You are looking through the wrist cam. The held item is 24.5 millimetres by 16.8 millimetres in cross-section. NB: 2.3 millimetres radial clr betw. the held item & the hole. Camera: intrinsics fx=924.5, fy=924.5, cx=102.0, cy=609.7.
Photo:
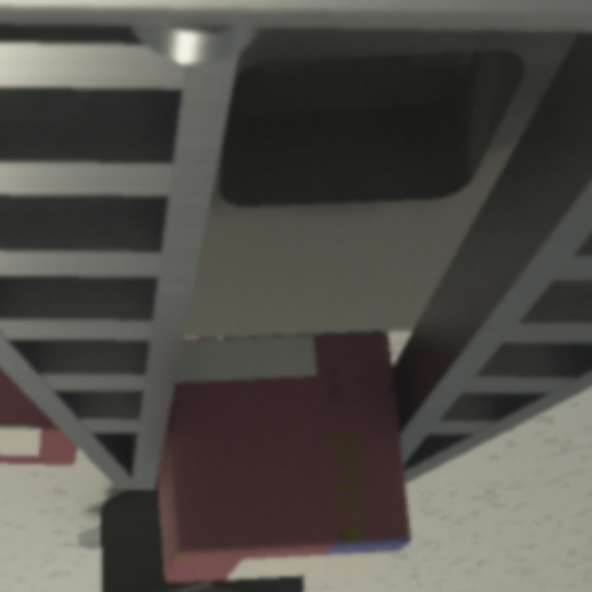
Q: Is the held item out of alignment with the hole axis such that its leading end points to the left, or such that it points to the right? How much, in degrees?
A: left, 1°
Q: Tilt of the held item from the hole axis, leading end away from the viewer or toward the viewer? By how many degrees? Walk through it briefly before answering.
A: Leading end at (262, 366)
20 mm back along its center line: (278, 536)
If it were straight, that would be at (271, 531)
The difference has a component of 6.0 px away from the viewer
At about 2.86 px/mm, that's 6.0 / 2.86 = 2.1 mm
Its tail end leans asin(2.1 / 20) = 6° that way, so its leading end points toward the viewer
Answer: toward, 6°
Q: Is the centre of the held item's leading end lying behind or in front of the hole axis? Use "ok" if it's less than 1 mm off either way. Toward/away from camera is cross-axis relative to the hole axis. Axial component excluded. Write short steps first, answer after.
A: Leading end at (262, 366), hole at (359, 137)
Gap along the axis ≈ 20.3 mm
Pushed straight in, it lands at (254, 212)
Its miss has a component of 55.7 px away from the viewer
Scale that way ≈ 5.91 px/mm
Offset = 55.7 / 5.91 = 9.4 mm
Answer: behind
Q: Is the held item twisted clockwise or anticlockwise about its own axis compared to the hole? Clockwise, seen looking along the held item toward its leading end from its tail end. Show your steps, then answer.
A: Across its leading end, its midline runs from (156, 371) to (368, 361)
Matched to the hole, that would run from (156, 374) to (370, 358)
So it's rolled about 4° clockwise
Answer: clockwise
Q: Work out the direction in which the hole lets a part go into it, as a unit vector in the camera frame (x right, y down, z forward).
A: [-0.01, -0.97, 0.24]
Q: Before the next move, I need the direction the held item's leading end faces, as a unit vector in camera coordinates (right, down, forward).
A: [-0.06, -0.99, 0.15]
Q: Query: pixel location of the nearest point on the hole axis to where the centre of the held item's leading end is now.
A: (373, 306)
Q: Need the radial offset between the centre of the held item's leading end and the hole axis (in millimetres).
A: 15.3 mm
